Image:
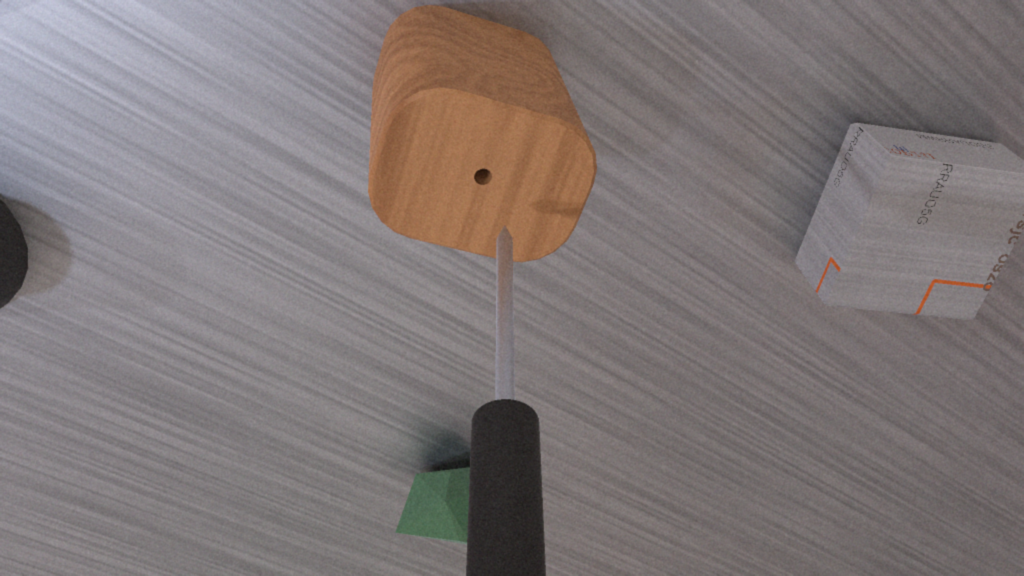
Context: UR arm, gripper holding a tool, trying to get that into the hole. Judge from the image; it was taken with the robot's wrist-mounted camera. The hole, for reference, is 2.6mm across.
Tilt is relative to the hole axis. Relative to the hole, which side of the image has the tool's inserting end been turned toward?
Right
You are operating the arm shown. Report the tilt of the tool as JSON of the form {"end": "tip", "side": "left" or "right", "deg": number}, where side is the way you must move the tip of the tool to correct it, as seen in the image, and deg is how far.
{"end": "tip", "side": "left", "deg": 7}
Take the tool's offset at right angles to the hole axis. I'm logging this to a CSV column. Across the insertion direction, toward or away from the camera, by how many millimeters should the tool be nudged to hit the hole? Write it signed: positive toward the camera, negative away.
5.2
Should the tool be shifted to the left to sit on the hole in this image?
Yes
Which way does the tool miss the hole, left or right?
right
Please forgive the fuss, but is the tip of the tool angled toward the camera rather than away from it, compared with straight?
Yes
